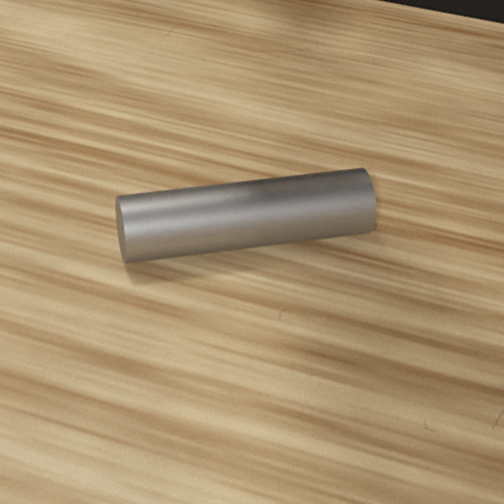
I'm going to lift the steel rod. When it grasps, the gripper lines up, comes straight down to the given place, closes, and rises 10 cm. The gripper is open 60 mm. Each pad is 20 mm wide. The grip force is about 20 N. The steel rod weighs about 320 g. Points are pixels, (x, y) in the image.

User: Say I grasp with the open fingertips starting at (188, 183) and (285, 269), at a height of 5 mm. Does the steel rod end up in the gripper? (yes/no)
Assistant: yes
